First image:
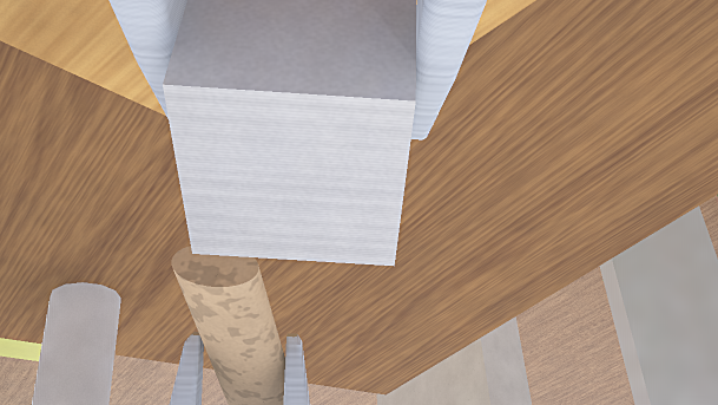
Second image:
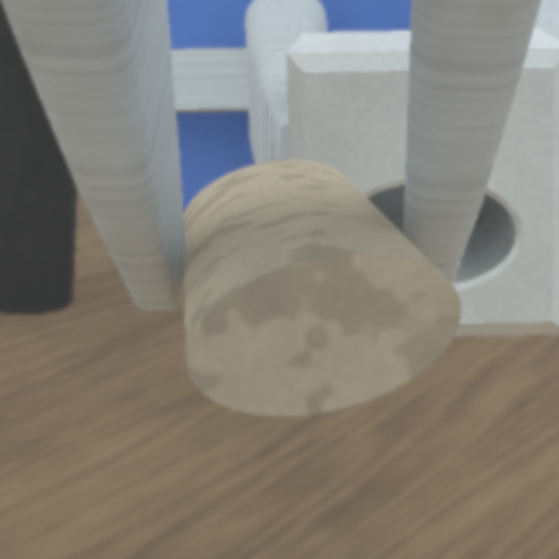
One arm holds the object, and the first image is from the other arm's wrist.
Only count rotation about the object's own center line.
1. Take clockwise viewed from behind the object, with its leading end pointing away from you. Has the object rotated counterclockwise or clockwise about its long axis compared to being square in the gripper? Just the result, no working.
counterclockwise

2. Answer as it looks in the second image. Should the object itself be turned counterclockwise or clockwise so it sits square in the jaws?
clockwise

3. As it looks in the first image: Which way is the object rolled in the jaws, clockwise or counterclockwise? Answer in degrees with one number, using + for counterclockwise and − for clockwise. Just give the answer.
-15

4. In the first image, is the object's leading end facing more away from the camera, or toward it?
toward

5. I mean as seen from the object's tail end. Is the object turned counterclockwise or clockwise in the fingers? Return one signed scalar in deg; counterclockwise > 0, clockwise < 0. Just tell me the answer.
15

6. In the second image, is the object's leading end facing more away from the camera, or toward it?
away
